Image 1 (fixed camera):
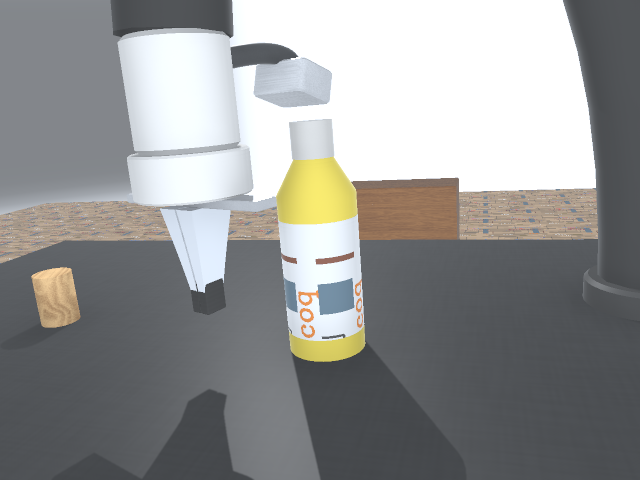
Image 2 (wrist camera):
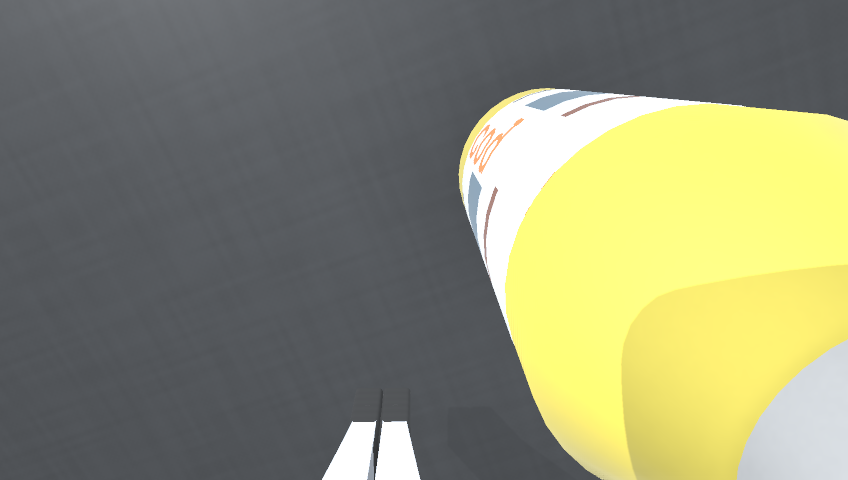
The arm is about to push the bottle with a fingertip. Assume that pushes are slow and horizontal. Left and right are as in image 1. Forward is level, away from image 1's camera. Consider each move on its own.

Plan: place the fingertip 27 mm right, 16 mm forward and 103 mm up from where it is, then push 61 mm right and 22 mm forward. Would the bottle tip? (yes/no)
yes

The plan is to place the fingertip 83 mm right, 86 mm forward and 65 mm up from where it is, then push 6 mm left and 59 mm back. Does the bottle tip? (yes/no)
yes

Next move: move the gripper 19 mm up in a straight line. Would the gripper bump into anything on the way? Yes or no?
No

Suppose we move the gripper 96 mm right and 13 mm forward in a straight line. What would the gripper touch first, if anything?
The bottle

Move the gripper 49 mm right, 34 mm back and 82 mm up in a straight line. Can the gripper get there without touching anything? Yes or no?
Yes
